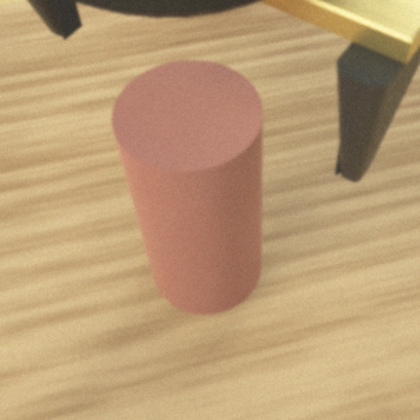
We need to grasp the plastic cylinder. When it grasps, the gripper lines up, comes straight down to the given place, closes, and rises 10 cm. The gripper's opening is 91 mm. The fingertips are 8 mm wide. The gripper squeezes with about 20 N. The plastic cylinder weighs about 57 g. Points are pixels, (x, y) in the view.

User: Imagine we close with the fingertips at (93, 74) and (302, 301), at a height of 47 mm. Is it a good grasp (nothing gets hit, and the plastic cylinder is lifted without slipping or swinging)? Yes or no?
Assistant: Yes
